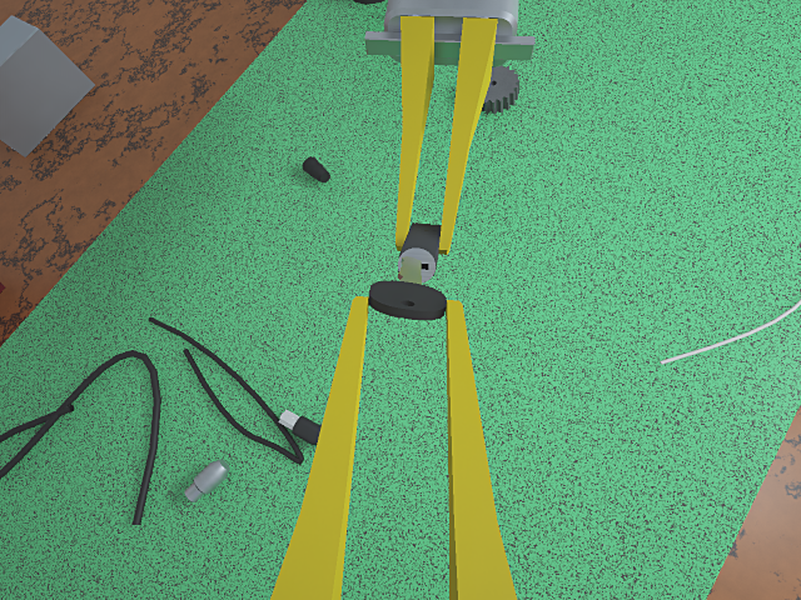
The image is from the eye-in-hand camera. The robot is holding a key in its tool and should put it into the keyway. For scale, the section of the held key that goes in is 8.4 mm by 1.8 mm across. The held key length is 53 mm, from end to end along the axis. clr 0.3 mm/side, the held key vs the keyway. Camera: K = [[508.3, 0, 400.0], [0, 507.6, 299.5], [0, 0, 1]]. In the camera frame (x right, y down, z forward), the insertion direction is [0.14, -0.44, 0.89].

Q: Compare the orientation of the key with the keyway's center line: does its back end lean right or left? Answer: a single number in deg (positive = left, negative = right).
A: -5
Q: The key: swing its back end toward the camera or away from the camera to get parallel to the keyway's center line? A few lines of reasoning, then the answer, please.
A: If it were straight, the key would be seen about 23° from end-on
It's seen about 16° from end-on
Its back end leans 23 - 16 = 7° toward the camera, so its tip points away from the camera
Final answer: away
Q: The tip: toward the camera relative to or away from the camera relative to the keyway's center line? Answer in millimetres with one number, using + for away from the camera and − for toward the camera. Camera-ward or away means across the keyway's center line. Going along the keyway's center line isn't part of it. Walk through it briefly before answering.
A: Tip at (409, 259), keyway at (416, 265)
Gap along the axis ≈ 3.6 mm
Pushed straight in, it lands at (410, 255)
Its miss has a component of 8.0 px toward the camera
Scale that way ≈ 2.46 px/mm
Offset = 8.0 / 2.46 = 3.3 mm
Final answer: -3.3
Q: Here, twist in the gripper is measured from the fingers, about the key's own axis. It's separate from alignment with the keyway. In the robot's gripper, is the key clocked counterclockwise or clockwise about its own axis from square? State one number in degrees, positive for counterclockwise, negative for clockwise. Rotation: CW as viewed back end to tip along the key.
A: -7
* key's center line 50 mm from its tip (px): (407, 310)
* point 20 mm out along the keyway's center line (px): (410, 288)
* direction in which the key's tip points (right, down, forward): [0.03, -0.36, 0.93]
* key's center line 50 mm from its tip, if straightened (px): (386, 324)
